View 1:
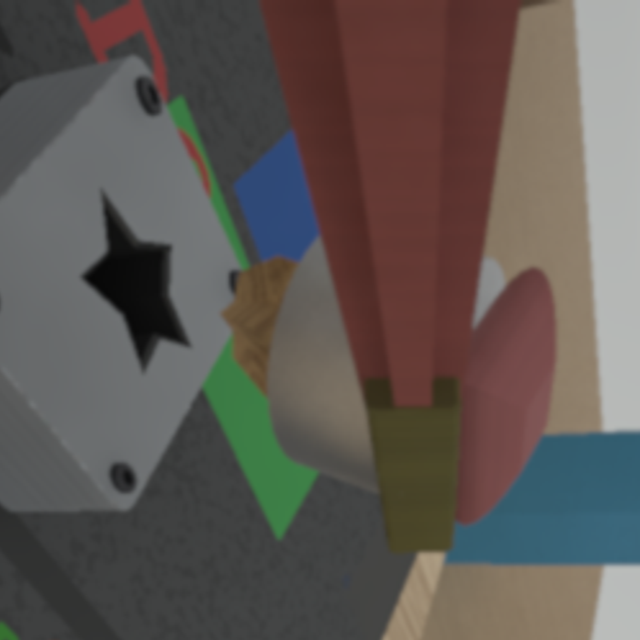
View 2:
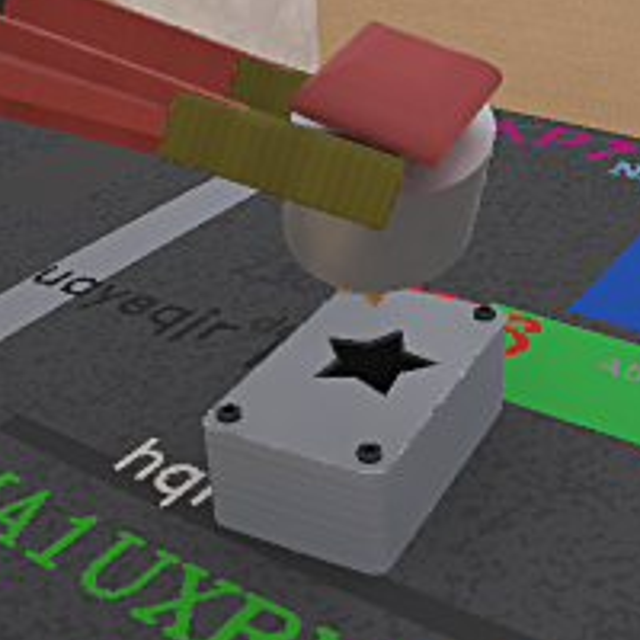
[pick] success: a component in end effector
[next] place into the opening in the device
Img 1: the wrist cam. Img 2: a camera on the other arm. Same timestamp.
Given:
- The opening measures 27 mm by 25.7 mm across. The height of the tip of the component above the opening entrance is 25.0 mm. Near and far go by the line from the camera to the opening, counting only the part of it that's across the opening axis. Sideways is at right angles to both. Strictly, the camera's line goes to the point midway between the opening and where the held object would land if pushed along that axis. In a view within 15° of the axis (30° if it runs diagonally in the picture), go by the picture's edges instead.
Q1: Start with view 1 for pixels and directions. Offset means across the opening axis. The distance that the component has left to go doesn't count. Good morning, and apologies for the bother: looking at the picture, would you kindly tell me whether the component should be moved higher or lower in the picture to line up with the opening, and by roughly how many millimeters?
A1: Higher, by 6.3 mm
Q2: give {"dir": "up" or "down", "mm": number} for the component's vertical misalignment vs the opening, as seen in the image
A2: {"dir": "down", "mm": 6.3}
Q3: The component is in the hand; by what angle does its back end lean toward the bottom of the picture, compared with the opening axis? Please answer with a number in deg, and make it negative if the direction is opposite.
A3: 19
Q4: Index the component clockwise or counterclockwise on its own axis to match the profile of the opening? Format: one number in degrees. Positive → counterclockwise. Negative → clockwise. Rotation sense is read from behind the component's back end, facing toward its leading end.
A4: 0
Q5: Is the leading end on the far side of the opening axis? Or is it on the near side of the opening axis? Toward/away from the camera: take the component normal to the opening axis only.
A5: Near side
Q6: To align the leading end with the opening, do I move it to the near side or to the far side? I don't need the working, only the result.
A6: Far side
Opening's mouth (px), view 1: x=140, y=289
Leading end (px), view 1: x=243, y=317
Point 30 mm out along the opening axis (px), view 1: x=270, y=273
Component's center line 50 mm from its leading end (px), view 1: x=481, y=399
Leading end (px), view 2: x=369, y=283
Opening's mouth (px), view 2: x=373, y=360
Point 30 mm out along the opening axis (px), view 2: x=370, y=247
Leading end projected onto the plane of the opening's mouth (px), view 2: x=371, y=378
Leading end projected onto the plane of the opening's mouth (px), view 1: x=135, y=328
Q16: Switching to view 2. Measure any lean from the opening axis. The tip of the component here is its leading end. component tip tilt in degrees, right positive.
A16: -7
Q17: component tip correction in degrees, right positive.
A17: 7
